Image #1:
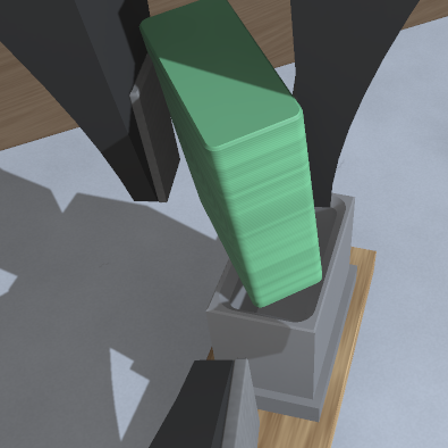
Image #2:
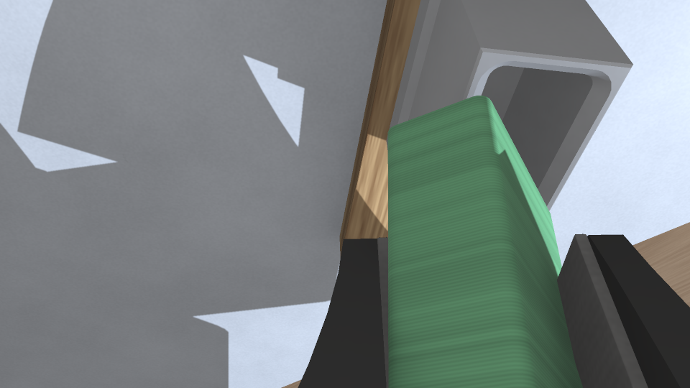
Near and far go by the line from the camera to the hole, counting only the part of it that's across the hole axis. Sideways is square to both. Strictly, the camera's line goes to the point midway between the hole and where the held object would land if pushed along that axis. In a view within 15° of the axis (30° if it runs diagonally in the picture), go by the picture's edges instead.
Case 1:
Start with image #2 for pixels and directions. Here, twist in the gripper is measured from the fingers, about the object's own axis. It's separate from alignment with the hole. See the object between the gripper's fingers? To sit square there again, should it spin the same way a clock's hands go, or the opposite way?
It should spin the same way as a clock's hands, by 29°.

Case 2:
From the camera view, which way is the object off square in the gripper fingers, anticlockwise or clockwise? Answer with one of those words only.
anticlockwise

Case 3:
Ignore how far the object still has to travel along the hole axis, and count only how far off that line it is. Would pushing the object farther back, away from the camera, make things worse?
No

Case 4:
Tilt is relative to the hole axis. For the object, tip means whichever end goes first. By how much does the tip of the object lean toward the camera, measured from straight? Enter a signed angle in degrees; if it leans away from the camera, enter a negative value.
6°

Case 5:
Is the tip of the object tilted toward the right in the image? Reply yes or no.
yes

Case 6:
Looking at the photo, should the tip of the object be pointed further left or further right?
It should be pointed further left.

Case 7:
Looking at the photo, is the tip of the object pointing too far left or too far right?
It's pointing too far right.

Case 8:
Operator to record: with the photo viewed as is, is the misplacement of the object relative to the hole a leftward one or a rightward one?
Leftward

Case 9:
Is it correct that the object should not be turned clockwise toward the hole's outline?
No

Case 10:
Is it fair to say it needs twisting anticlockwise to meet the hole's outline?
No
